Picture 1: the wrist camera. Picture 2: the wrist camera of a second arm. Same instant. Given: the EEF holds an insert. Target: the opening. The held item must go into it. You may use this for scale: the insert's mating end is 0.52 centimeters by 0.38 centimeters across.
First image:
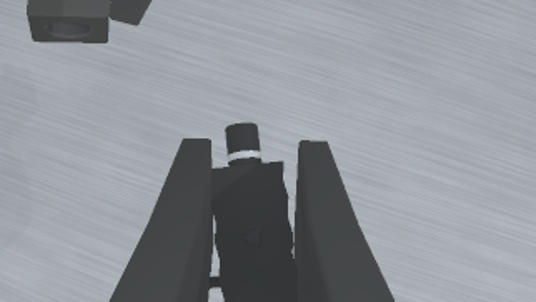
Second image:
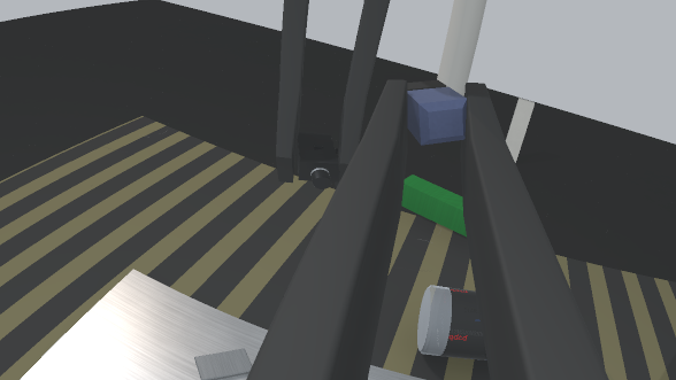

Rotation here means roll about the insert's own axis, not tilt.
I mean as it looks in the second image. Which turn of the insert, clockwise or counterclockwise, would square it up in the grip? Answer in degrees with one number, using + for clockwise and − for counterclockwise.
0
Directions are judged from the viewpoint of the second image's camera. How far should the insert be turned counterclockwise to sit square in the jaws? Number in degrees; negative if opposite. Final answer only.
0
